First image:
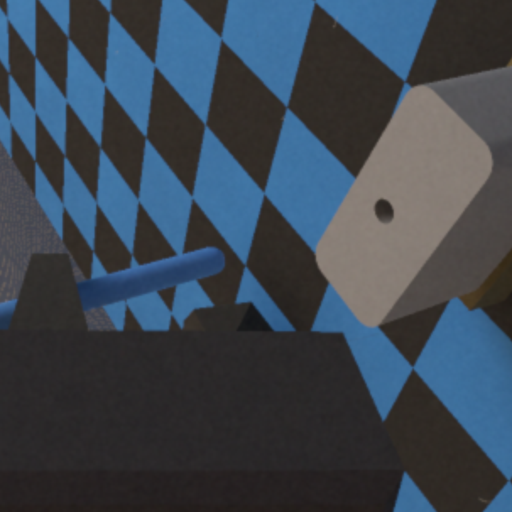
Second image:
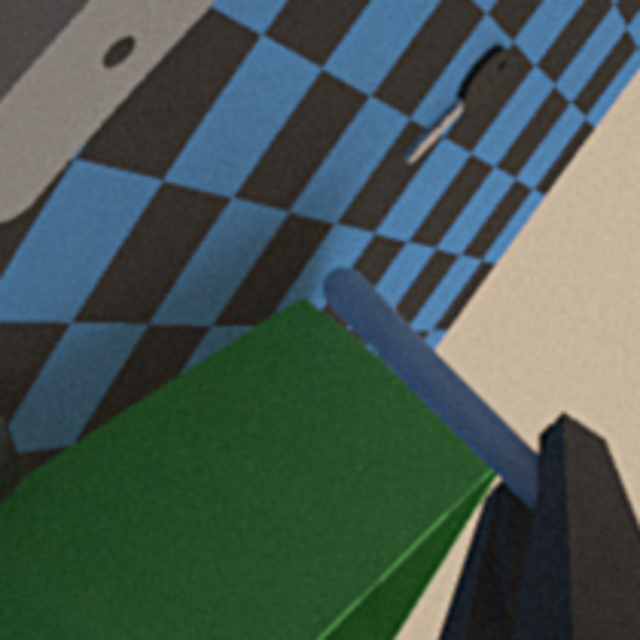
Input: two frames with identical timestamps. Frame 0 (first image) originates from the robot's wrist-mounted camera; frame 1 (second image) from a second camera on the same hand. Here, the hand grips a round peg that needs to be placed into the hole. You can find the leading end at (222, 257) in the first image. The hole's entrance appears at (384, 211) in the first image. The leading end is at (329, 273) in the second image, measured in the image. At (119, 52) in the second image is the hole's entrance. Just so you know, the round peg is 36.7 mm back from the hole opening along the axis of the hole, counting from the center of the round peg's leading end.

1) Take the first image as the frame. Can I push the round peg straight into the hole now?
Yes. It's lined up and straight, so slide it straight in.
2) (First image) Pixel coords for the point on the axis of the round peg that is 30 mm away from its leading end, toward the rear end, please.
(60, 302)
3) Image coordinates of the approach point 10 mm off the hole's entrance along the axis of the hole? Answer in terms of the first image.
(343, 223)
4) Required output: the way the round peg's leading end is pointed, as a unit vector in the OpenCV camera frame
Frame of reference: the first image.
[0.88, -0.20, 0.43]
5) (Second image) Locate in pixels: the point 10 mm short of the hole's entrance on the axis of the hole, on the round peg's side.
(172, 108)
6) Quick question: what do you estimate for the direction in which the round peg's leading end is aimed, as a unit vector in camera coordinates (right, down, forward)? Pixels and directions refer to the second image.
[-0.71, -0.70, 0.09]
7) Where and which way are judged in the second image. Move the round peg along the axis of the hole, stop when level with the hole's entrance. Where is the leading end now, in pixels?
(119, 52)
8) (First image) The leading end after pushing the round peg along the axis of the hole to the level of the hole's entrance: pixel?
(383, 211)
